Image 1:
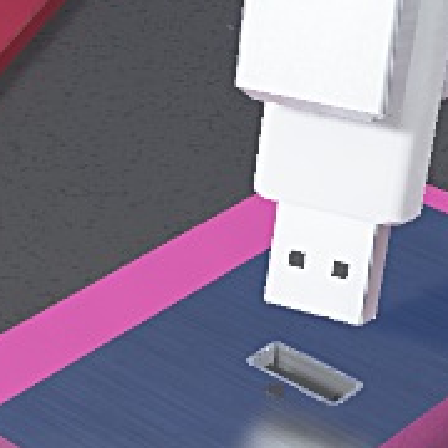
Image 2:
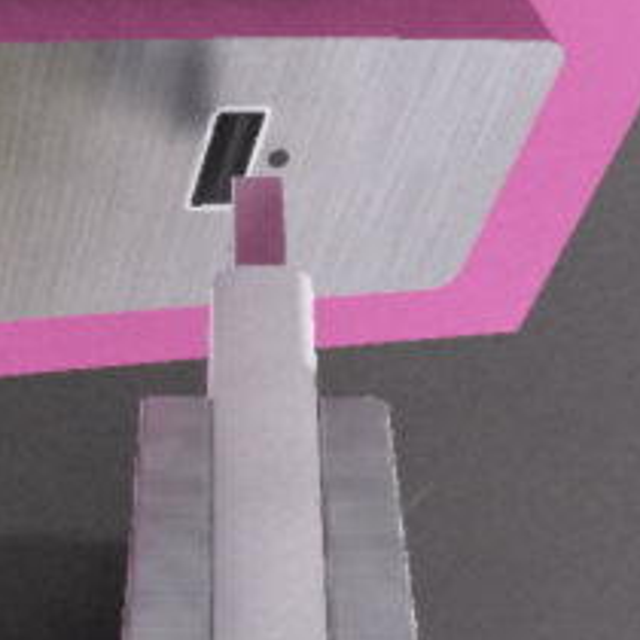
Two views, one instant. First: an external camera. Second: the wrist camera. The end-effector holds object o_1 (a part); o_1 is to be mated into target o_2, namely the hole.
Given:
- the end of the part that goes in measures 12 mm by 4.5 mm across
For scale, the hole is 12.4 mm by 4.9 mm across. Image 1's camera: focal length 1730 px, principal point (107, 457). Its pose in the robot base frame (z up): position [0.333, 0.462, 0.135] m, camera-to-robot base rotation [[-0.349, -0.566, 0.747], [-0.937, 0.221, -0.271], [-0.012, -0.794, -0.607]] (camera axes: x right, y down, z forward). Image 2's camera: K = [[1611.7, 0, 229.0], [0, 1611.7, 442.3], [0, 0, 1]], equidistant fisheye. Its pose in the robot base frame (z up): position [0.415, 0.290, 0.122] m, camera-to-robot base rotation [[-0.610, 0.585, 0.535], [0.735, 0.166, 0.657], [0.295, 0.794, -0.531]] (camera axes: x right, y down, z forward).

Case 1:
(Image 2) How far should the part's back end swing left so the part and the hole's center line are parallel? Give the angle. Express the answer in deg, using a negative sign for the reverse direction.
-17
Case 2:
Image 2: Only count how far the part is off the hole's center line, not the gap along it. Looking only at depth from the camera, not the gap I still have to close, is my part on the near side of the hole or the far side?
It's on the near side.
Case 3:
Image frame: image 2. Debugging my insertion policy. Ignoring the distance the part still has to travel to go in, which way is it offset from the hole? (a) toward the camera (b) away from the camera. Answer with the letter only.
a
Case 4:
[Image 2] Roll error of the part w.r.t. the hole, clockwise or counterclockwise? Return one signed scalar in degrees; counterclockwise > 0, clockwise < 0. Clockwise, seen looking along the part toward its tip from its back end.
13
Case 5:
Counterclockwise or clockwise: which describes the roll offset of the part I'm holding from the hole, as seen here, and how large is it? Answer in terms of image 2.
Counterclockwise, 13°.
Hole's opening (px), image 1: (304, 373)
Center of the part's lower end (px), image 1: (319, 309)
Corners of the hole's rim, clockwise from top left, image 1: (249, 361), (276, 344), (360, 385), (333, 403)
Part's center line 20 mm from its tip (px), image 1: (346, 132)
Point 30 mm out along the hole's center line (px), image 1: (320, 137)
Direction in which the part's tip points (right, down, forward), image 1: [-0.10, 0.92, 0.37]
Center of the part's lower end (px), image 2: (254, 218)
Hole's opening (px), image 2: (227, 159)
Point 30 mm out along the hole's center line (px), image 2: (333, 408)
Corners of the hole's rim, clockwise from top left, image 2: (218, 111), (267, 110), (235, 204), (188, 206)
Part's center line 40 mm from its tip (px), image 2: (264, 621)
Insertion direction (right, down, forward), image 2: [-0.30, -0.79, 0.53]
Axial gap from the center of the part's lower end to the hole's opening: 8.9 mm
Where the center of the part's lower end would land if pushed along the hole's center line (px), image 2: (225, 150)
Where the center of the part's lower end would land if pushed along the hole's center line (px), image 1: (314, 375)
